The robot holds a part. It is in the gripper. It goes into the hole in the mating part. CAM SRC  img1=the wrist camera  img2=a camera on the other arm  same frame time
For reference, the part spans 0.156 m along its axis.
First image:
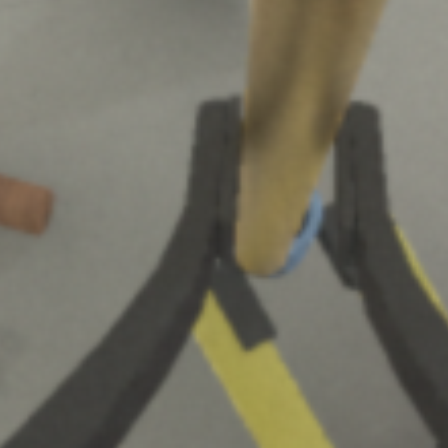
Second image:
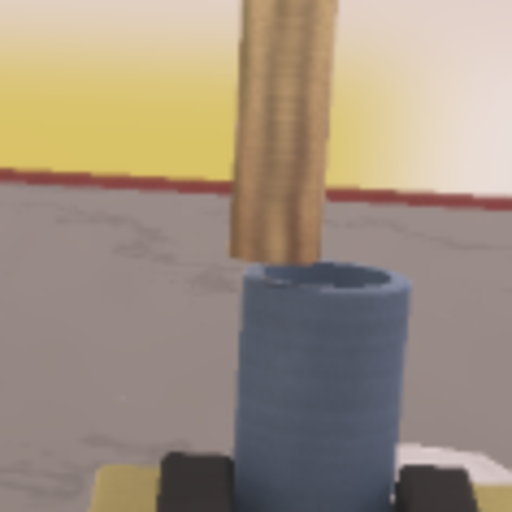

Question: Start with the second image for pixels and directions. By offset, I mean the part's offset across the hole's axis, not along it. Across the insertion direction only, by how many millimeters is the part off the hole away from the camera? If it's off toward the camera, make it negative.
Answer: -6.4 mm

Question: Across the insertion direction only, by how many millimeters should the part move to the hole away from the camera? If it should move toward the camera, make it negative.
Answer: +6.4 mm
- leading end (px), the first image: [261, 250]
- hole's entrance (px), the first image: [273, 209]
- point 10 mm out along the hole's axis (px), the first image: [275, 199]
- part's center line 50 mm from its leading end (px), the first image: [273, 199]
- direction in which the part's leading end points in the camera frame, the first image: [-0.03, 0.41, 0.91]
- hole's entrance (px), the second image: [327, 274]
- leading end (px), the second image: [274, 256]
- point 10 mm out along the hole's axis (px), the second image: [334, 181]
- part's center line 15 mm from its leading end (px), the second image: [283, 109]
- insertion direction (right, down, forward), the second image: [-0.05, 0.97, 0.25]
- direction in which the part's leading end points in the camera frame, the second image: [-0.05, 0.97, 0.25]
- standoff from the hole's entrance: 2.7 mm
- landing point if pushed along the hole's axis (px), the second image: [272, 282]
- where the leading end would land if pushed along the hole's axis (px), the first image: [260, 252]

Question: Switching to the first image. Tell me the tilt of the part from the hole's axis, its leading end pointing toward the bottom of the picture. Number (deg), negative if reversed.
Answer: 0
